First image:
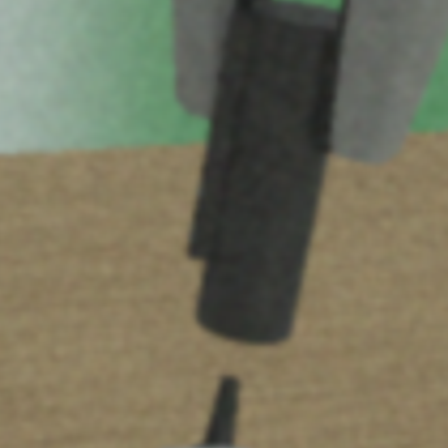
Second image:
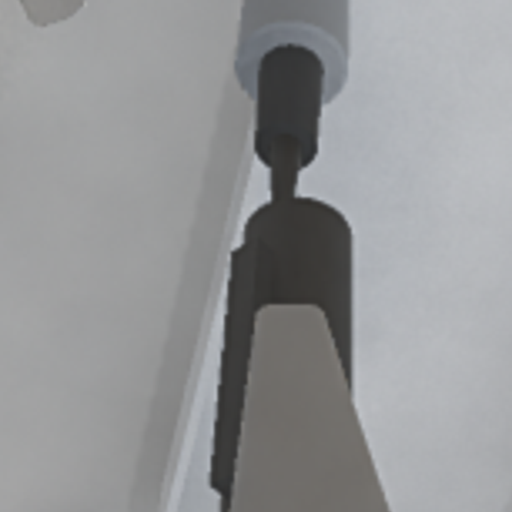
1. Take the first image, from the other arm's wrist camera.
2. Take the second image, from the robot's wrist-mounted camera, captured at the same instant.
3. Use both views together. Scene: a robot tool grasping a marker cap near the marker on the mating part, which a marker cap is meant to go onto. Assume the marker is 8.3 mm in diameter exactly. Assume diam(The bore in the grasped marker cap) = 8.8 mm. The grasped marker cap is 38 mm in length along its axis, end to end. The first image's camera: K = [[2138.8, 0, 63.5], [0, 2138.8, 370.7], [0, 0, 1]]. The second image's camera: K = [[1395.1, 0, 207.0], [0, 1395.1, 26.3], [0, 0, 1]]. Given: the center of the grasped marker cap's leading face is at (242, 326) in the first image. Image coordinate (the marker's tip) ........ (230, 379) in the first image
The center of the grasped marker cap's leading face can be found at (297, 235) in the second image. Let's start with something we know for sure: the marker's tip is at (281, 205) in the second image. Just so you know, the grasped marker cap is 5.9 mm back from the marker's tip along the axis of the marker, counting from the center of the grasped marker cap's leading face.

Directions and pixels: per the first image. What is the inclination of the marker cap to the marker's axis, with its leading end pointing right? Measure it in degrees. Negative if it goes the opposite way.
-1
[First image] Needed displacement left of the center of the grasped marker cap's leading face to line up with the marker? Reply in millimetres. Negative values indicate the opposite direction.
0.2
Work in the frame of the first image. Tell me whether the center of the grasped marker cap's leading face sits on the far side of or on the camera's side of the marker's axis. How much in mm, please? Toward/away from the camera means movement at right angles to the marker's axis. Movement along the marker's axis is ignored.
Far side, 2.2 mm
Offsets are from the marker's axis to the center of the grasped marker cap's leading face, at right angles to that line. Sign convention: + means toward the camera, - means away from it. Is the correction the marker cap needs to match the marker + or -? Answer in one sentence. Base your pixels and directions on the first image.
The correction is +.
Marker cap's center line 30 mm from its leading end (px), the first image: (291, 80)
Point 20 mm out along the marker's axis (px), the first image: (260, 219)
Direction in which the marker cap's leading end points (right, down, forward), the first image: [-0.15, 0.91, 0.38]
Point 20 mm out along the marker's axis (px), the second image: (272, 339)
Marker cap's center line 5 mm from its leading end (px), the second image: (296, 268)
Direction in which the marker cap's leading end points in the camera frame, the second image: [0.08, -0.57, 0.82]
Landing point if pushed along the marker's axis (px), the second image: (299, 199)
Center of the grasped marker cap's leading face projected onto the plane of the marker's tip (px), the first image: (234, 372)
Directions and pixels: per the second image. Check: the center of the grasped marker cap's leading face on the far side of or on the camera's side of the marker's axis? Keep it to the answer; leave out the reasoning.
Camera's side
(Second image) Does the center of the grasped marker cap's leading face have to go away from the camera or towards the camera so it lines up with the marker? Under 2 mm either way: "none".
none
